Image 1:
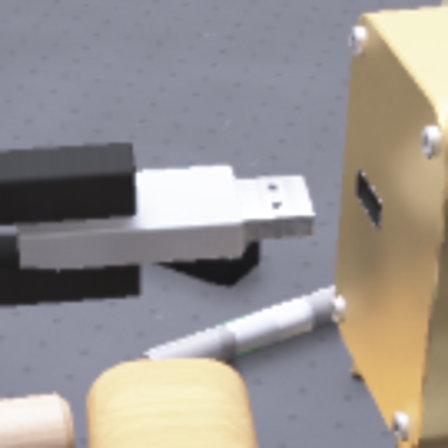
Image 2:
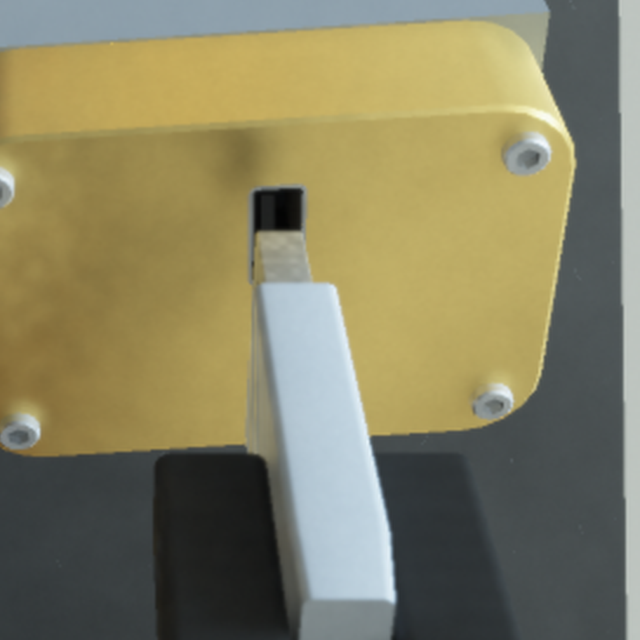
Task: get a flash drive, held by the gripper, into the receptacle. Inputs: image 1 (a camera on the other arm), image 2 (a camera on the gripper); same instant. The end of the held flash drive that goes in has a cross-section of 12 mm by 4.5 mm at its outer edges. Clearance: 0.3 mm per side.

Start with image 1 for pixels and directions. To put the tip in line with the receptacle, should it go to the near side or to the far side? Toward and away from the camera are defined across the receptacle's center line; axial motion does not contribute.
Near side

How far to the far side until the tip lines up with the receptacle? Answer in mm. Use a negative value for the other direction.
-3

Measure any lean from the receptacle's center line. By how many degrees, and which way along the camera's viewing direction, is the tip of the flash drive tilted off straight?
7° toward the camera

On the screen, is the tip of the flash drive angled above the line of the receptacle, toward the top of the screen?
No
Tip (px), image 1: (308, 205)
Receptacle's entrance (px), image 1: (368, 199)
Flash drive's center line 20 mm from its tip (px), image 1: (189, 213)
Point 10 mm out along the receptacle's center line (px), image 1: (311, 205)
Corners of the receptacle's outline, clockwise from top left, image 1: (358, 168), (381, 205), (379, 231), (356, 193)
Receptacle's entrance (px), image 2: (277, 236)
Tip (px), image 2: (275, 282)
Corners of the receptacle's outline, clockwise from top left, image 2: (253, 190), (303, 186), (299, 280), (252, 283)
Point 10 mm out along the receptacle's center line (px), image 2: (290, 302)
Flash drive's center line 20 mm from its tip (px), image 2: (297, 416)
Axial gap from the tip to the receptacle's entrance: 10 mm
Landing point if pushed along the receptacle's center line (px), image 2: (263, 218)
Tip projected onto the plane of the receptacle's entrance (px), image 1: (363, 199)
